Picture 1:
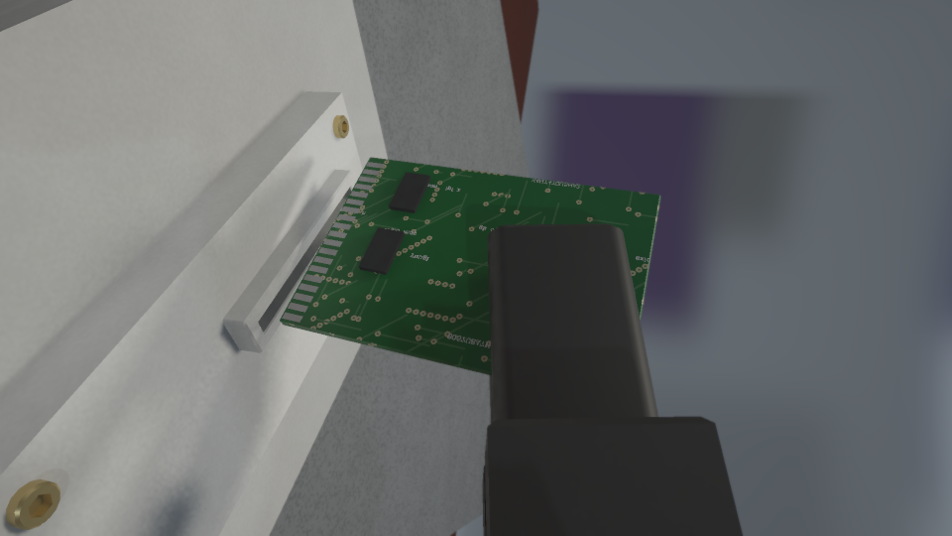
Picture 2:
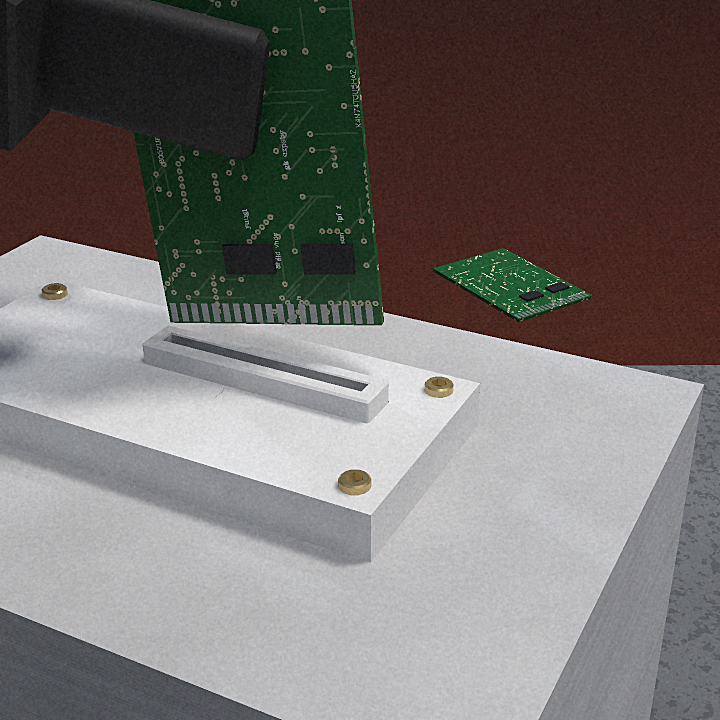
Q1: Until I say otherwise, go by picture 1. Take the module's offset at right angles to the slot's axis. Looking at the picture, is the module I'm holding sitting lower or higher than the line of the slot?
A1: higher
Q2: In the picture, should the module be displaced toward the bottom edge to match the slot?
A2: Yes
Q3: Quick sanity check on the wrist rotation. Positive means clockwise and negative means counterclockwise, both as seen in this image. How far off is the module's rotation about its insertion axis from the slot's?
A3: -13°
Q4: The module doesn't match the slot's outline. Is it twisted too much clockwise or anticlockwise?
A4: anticlockwise
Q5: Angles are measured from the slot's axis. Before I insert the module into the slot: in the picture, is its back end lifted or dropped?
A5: Dropped
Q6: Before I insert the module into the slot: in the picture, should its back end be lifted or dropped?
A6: Lifted
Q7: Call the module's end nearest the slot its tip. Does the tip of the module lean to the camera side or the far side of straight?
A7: It leans to the far side, by 4°.
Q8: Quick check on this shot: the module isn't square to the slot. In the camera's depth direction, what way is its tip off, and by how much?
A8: Away from the camera, 4°
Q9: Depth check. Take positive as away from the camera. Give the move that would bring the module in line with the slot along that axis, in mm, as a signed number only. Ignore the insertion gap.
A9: +3.4
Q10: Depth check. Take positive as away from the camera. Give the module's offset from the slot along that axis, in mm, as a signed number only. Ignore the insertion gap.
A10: -3.4
